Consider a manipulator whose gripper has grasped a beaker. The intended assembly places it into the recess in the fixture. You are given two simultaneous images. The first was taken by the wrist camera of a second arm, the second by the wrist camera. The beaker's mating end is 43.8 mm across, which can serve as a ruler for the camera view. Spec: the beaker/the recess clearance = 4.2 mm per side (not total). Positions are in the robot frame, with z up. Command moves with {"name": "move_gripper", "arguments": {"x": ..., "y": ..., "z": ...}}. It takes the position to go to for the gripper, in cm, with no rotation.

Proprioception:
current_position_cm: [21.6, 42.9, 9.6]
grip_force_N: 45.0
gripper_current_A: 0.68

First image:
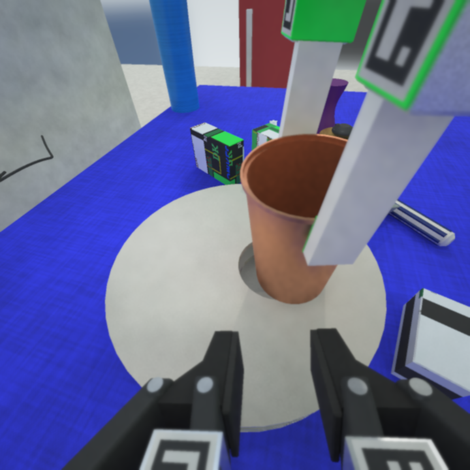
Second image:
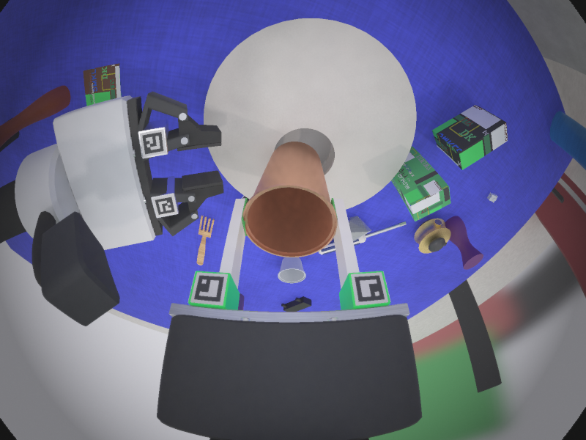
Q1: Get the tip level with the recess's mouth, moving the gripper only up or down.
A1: {"name": "move_gripper", "arguments": {"x": 21.6, "y": 42.9, "z": 9.4}}
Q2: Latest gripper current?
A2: 0.68 A
